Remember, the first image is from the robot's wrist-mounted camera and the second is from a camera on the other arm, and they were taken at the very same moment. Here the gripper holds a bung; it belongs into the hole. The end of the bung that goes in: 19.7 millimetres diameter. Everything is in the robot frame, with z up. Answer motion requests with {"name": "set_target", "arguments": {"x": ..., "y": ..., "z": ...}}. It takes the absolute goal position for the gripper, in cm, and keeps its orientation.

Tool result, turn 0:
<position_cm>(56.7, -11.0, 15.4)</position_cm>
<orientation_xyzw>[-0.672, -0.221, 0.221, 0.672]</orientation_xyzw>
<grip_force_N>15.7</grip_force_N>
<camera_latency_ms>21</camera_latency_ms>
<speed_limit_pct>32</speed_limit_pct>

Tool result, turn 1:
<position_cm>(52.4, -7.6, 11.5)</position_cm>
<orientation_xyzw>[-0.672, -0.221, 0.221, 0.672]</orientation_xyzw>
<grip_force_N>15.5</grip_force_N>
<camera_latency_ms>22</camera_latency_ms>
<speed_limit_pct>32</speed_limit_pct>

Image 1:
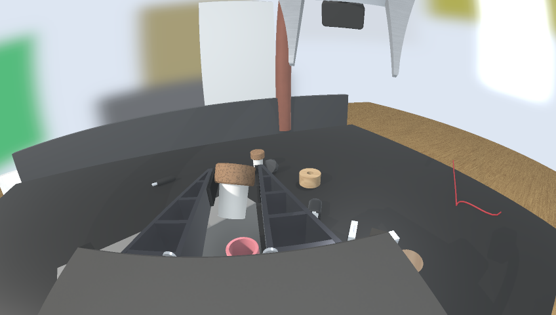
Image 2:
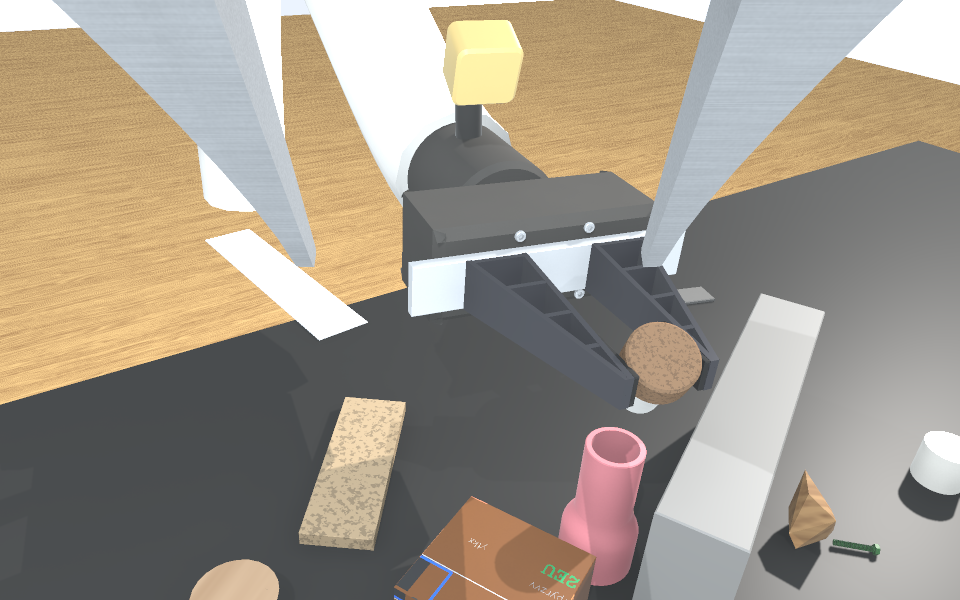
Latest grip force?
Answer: 15.5 N
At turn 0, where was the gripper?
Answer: (56.7, -11.0, 15.4)
